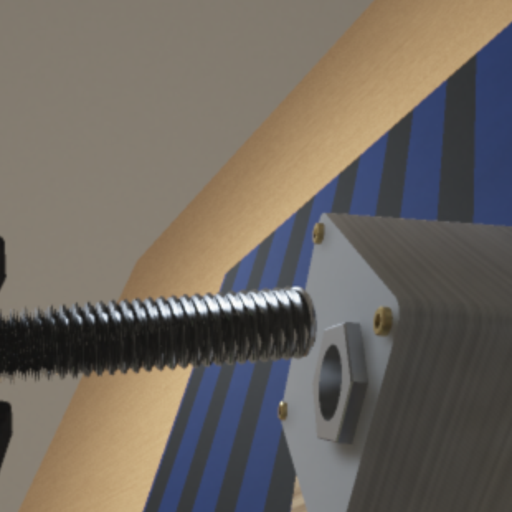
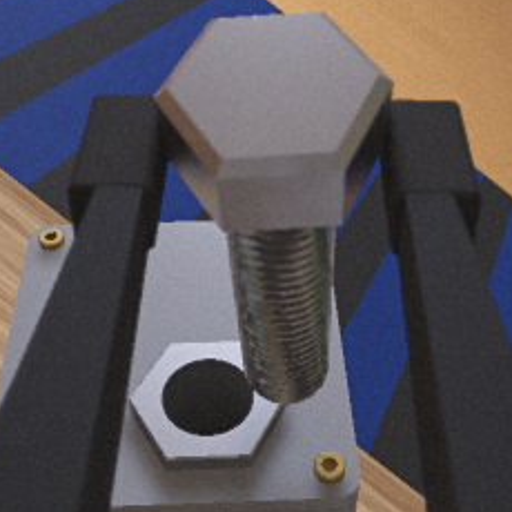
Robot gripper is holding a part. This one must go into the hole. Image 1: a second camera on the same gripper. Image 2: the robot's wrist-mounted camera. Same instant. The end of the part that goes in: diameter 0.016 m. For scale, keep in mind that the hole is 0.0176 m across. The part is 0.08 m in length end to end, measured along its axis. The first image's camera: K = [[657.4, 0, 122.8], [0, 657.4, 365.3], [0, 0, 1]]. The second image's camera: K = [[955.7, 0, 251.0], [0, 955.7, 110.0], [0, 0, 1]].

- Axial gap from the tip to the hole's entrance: 9.3 mm
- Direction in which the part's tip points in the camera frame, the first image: [0.98, -0.09, 0.17]
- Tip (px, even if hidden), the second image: (286, 365)

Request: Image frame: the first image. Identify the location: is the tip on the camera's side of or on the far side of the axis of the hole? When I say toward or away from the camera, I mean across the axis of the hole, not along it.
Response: Camera's side
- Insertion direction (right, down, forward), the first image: [1.00, 0.08, -0.02]
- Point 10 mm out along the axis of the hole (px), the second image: (206, 361)
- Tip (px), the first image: (301, 322)
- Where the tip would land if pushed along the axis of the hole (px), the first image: (344, 325)
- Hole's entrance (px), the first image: (329, 382)
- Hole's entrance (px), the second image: (207, 395)
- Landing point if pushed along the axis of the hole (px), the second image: (285, 396)
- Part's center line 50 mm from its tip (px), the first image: (72, 341)
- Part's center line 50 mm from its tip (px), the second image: (279, 218)

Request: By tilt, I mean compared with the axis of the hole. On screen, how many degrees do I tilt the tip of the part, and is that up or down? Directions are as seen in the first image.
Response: 9°, down

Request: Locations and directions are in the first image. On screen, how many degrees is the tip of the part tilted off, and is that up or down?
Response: 9°, up

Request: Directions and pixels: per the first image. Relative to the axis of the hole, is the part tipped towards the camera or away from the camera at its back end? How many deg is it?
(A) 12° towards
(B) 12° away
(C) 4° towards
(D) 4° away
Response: A
